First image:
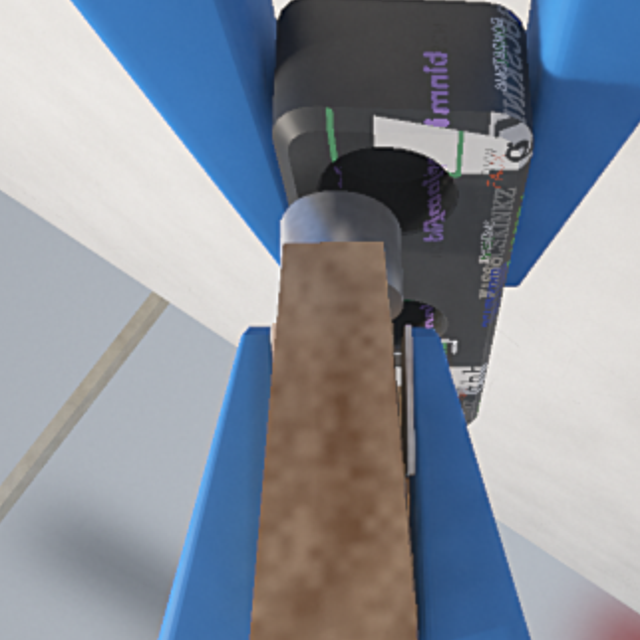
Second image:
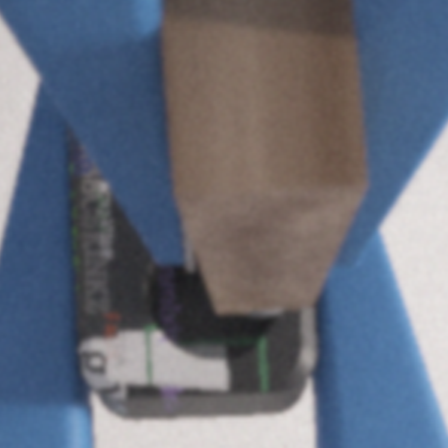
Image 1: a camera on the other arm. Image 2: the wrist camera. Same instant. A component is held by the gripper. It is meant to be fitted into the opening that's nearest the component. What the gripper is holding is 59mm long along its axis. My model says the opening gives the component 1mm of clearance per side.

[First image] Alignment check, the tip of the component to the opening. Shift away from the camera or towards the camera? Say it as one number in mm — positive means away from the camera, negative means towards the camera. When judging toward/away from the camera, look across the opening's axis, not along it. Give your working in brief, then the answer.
The first image: tip at (341, 225), opening at (388, 195)
The second image: tip at (259, 258), opening at (212, 294)
Let g be the gap along the axis, d the offset away from the first image's camera, and s the offset to the right in the first image
s ≈ -6.4 mm
In the first image it looks 4.2 mm out along the axis: 0.8 g + 0.59 d + 0.02 s = 4.2
In the second image it looks 4.5 mm out along the axis: 0.29 g + 0.96 d + 0.07 s = 4.5
Solving: g = 2.1 mm, d = 4.5 mm
Answer: -4.5
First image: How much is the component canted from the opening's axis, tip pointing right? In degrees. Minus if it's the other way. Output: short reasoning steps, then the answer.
Tip at (341, 225)
50 mm back along its center line: (346, 582)
If it were straight, that would be at (338, 581)
The difference has a component of 7.7 px right
At about 8.29 px/mm, that's 7.7 / 8.29 = 0.9 mm
Its tail end leans asin(0.9 / 50) = 1° that way, so its tip points left
Answer: -1
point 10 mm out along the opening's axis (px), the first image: (389, 260)
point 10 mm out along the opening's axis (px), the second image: (210, 272)
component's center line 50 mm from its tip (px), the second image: (259, 84)
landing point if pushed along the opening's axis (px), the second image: (258, 263)
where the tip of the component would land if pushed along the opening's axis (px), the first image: (341, 213)
